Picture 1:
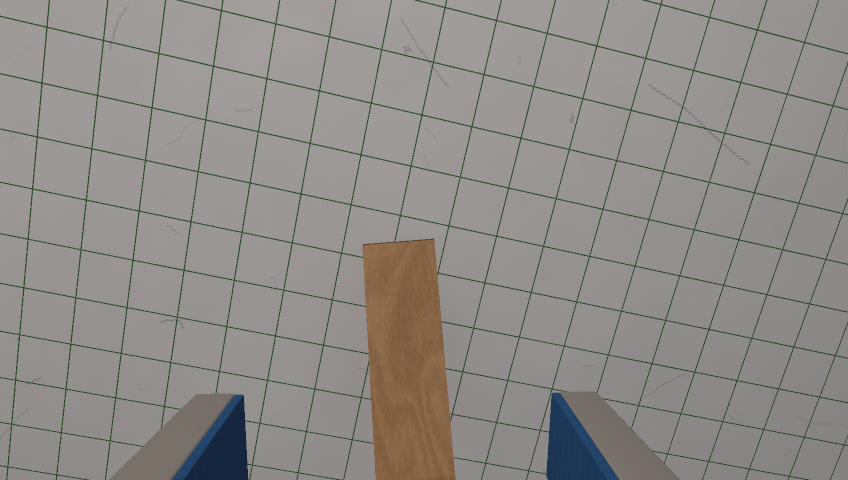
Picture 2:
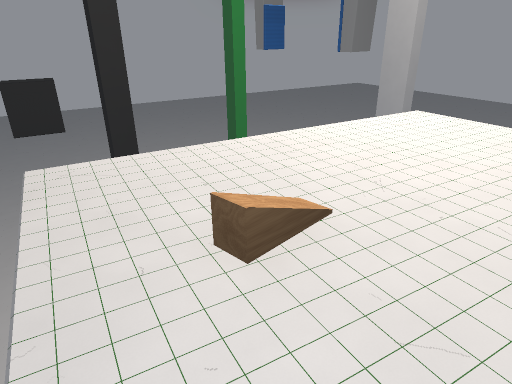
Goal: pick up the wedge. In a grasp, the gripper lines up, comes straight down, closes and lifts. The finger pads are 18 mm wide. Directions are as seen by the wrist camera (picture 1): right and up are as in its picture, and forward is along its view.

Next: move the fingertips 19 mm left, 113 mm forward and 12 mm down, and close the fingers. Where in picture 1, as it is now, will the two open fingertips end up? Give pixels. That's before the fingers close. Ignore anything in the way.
(304, 352) and (434, 352)

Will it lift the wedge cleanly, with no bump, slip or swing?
No.
